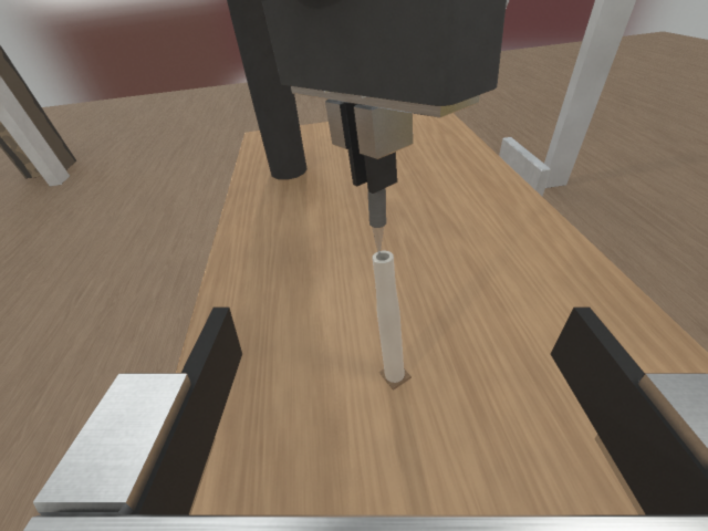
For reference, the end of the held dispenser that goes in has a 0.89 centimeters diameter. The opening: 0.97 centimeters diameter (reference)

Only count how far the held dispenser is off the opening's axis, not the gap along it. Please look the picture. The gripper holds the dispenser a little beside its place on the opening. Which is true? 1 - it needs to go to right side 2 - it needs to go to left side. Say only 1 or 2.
1
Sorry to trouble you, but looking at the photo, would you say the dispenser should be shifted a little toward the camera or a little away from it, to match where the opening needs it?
toward
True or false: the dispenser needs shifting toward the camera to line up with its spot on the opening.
True
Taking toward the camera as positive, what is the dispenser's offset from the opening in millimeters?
-4.1 mm
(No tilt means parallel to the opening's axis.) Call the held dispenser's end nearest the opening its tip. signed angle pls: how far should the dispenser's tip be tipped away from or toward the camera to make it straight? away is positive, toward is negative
+4°
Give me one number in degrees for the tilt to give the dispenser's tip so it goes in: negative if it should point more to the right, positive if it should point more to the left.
-3°
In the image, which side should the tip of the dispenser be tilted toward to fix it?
Right
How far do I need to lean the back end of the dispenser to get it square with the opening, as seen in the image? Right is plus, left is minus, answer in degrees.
-3°
